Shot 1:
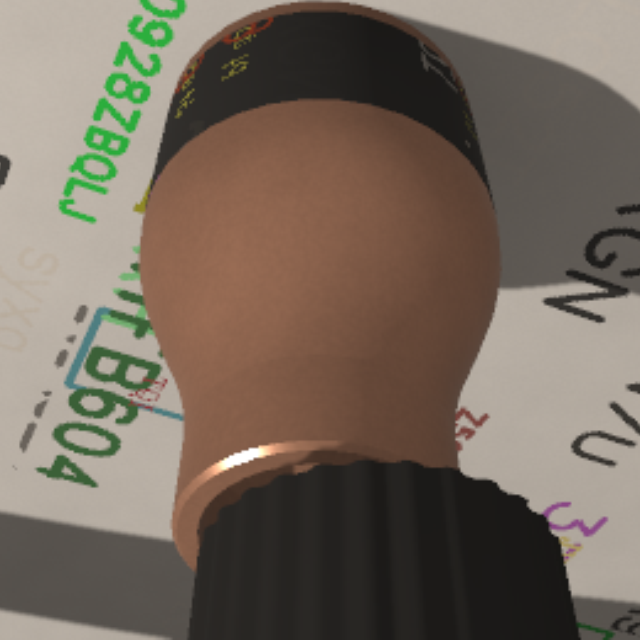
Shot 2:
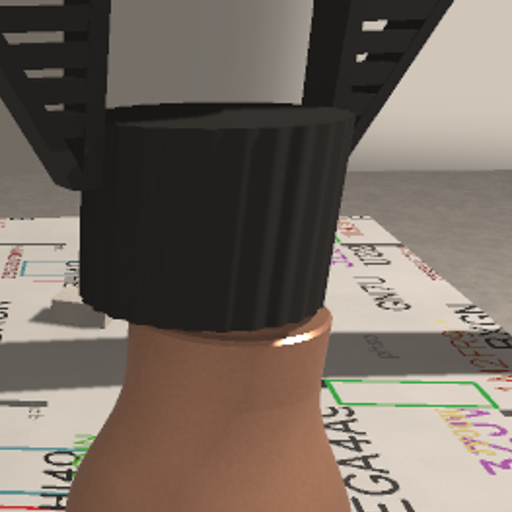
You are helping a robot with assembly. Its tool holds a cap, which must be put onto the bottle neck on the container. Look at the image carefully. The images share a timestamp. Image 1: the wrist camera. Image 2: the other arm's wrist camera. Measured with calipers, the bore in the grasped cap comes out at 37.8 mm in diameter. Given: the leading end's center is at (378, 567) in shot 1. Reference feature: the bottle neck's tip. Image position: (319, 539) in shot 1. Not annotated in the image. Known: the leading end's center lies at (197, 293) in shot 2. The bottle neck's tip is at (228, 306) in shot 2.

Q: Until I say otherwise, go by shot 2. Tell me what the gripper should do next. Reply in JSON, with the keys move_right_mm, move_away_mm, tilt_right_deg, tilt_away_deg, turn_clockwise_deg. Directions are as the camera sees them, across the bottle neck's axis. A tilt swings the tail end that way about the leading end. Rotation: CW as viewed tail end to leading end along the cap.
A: {"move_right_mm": 5.7, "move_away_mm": 4.2, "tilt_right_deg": 0, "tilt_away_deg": -2, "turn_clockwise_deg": 0}

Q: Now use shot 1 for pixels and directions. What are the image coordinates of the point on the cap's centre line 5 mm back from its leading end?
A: (380, 612)

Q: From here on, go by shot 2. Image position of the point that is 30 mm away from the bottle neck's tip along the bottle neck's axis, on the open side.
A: (249, 132)

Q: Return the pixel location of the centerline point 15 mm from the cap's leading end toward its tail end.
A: (205, 207)

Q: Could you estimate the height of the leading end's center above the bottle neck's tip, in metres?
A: 0.004

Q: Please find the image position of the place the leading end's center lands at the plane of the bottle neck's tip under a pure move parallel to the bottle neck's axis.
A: (196, 312)

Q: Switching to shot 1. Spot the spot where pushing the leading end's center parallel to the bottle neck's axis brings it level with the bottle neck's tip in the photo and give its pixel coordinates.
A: (377, 538)

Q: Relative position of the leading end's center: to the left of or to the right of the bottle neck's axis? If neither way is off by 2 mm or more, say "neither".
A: Right

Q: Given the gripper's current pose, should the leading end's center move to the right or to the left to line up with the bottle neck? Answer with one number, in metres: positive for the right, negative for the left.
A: -0.007
